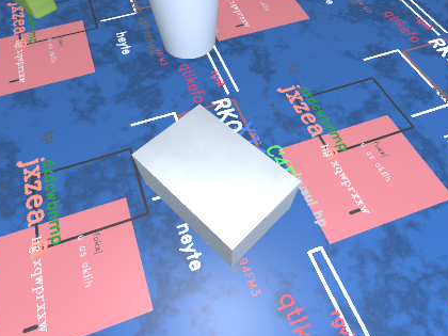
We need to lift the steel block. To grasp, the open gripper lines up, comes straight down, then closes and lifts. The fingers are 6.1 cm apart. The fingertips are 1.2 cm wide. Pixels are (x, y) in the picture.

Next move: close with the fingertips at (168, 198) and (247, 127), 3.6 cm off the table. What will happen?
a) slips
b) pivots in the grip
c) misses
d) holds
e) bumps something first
c
